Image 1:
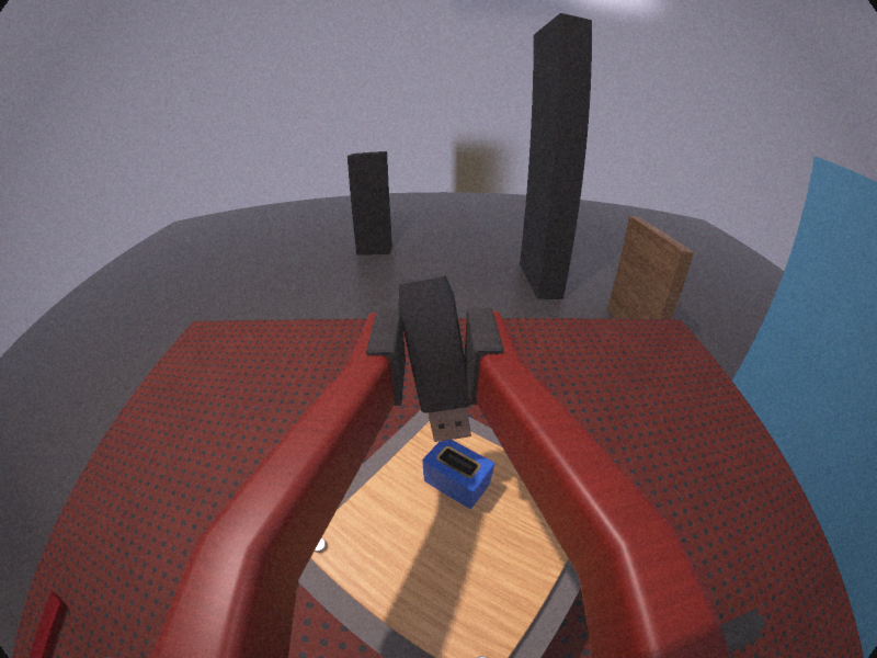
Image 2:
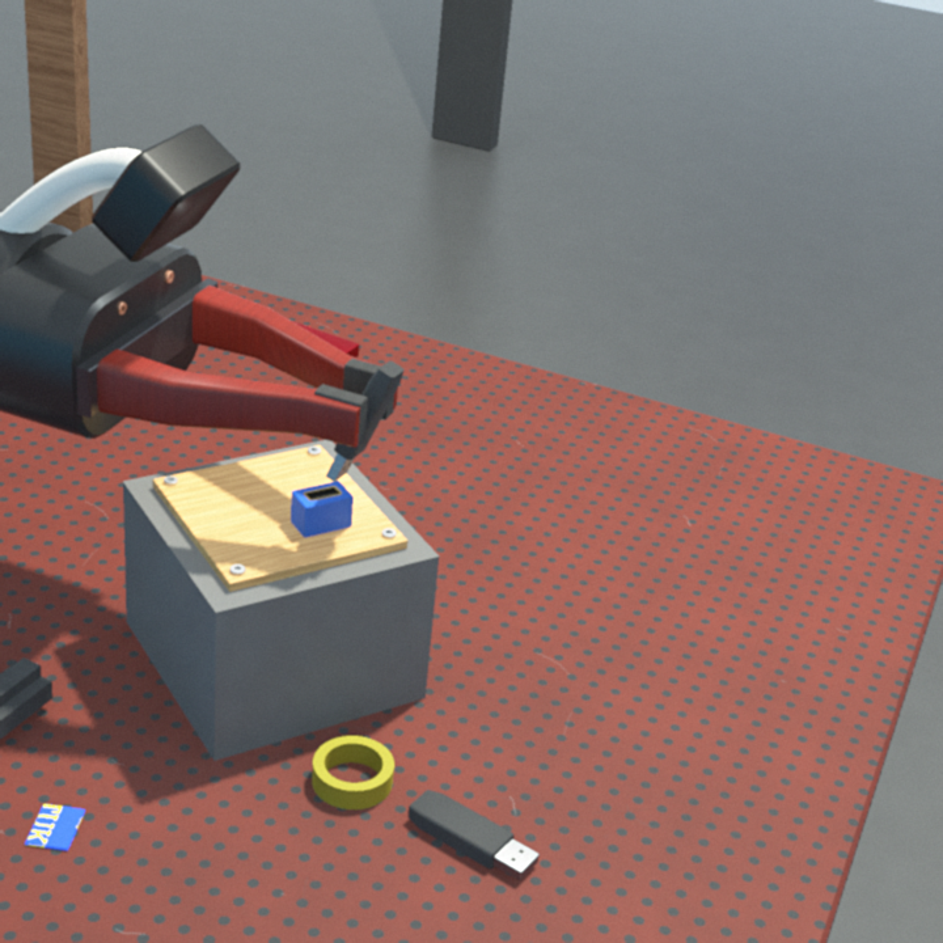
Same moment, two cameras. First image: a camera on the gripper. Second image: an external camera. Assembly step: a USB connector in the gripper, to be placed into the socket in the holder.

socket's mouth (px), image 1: (458, 461)
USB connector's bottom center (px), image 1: (452, 436)
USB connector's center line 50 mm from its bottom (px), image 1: (423, 281)
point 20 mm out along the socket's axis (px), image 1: (461, 424)
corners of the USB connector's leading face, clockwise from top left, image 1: (434, 434), (470, 429), (471, 437), (434, 442)
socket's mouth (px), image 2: (322, 493)
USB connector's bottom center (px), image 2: (336, 474)
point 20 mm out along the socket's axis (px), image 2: (324, 449)
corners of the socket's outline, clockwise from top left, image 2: (305, 493), (334, 487), (340, 493), (310, 500)
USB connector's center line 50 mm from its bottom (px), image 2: (390, 370)
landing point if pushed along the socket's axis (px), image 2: (335, 494)
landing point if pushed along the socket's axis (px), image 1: (451, 451)
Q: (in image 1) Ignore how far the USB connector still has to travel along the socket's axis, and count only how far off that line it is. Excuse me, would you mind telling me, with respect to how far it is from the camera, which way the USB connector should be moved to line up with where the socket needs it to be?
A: Nearer the camera
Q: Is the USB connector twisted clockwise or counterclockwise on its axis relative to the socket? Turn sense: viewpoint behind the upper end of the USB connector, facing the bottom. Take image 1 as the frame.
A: counterclockwise
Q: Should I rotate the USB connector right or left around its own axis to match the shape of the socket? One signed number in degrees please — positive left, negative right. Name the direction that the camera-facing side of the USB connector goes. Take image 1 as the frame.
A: 37
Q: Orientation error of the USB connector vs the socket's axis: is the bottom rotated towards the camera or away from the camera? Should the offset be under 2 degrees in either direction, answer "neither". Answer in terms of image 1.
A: towards
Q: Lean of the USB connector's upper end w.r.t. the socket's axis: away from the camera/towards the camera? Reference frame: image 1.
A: away
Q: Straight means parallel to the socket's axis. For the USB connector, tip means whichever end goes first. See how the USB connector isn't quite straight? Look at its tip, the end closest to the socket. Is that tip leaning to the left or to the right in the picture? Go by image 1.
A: Right
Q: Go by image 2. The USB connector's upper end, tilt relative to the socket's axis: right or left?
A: right
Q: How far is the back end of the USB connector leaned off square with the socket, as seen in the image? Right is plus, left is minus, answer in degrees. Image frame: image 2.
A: 21°
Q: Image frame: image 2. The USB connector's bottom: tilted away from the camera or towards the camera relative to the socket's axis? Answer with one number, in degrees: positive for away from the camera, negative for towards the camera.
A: -1
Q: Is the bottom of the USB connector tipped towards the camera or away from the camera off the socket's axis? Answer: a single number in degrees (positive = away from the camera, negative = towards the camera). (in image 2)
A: -1
